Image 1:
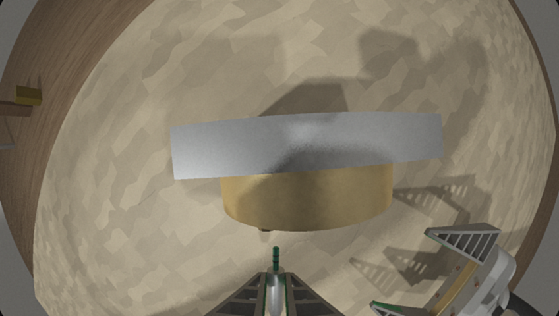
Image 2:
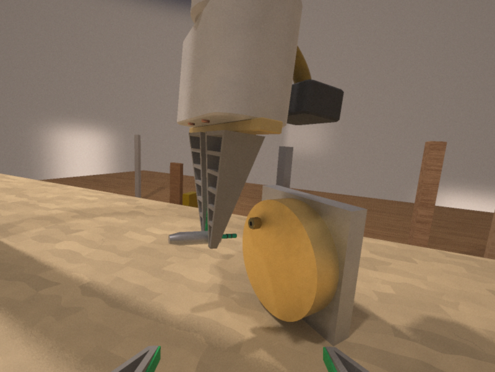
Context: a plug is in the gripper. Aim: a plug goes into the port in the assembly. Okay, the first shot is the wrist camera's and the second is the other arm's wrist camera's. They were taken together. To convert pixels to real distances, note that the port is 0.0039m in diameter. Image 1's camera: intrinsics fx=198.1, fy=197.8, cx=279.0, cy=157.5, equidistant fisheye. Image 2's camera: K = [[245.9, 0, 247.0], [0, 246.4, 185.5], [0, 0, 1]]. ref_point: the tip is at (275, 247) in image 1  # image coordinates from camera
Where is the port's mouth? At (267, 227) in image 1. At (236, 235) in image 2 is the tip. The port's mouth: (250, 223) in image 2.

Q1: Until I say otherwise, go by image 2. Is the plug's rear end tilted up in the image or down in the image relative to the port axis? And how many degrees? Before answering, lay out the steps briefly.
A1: Tip at (236, 235)
50 mm back along its center line: (169, 239)
If it were straight, that would be at (171, 246)
The difference has a component of 7.1 px up in the image
At about 1.51 px/mm, that's 7.1 / 1.51 = 4.7 mm
Its rear end leans asin(4.7 / 50) = 5° that way, so its tip points down in the image
Final answer: up, 5°
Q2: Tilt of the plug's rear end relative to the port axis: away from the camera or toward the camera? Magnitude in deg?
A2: away, 3°
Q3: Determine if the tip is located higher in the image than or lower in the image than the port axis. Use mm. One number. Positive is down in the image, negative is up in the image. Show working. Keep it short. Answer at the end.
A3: Tip at (236, 235), port at (250, 223)
Gap along the axis ≈ 14.4 mm
Pushed straight in, it lands at (252, 233)
Its miss has a component of 9.5 px down in the image
Scale that way ≈ 1.26 px/mm
Offset = 9.5 / 1.26 = 7.5 mm
Final answer: 7.5
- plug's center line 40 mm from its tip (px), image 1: (275, 304)
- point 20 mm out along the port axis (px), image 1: (271, 263)
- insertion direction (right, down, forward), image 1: [-0.07, -0.99, -0.07]
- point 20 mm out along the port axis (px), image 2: (229, 226)
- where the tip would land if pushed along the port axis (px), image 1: (273, 221)
